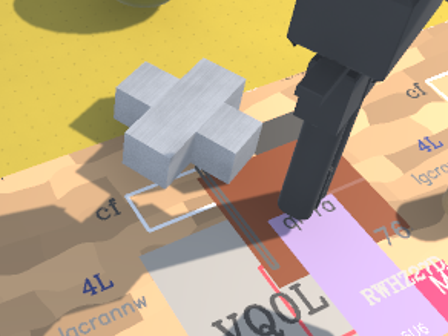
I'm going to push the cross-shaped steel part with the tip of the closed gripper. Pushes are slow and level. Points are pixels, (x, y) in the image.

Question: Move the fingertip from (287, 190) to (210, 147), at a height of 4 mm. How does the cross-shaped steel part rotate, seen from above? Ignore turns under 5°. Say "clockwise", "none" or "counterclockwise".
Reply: none
